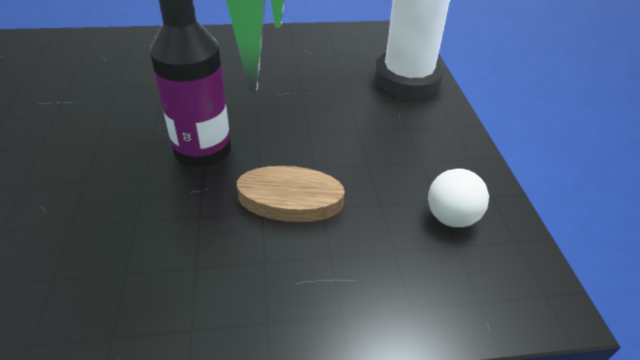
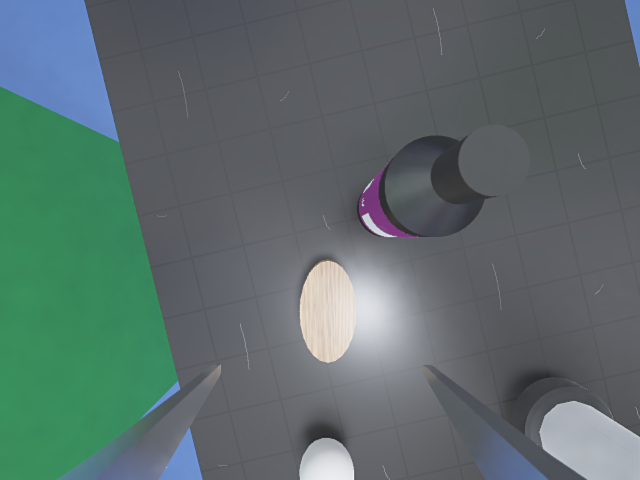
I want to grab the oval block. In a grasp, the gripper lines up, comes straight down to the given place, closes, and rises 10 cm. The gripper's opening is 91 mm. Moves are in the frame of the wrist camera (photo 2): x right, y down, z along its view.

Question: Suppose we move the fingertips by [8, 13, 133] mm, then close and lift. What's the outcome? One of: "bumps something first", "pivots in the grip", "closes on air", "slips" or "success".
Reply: closes on air
